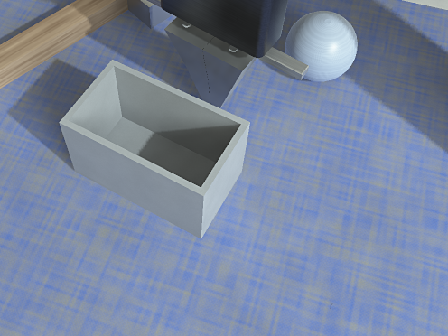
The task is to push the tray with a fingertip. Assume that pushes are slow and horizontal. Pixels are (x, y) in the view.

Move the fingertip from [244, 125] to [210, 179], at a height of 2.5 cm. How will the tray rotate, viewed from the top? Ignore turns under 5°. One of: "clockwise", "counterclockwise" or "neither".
clockwise
